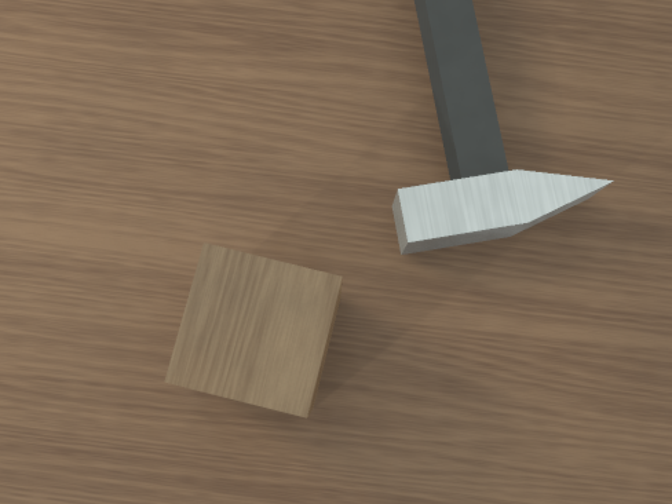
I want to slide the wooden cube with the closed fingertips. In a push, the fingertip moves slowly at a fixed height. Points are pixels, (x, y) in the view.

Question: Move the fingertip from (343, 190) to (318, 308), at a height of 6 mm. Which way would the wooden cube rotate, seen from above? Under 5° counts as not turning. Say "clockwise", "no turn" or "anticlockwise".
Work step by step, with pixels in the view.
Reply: In the view, it goes mostly down.
The center of mass is at (264, 334). Projected to the push's height, it's at (269, 337).
The push's line passes right of the center of mass.
Pushing down, right of the center of mass, turns it clockwise.
Answer: clockwise
